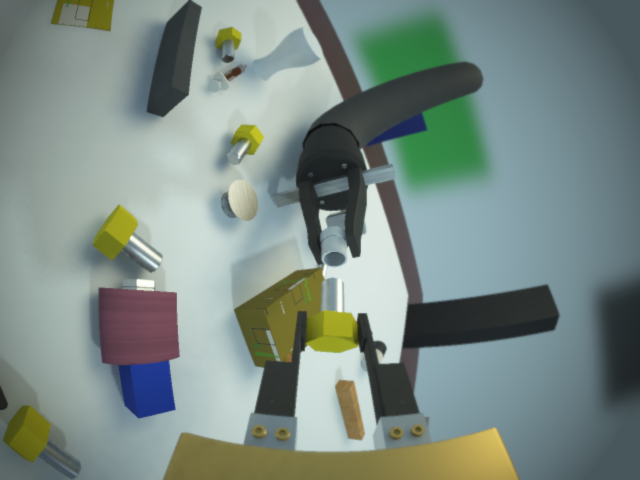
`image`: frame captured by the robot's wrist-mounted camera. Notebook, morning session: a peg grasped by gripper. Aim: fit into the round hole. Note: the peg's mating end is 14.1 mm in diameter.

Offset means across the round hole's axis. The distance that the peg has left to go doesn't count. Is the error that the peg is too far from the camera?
No
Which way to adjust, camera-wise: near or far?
Far.
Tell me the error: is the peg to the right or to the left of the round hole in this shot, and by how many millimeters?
To the left, 1.6 millimeters
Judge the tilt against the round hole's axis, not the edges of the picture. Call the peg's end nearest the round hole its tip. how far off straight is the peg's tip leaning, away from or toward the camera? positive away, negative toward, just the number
-4.0°
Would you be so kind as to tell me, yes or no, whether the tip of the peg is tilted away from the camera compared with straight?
No
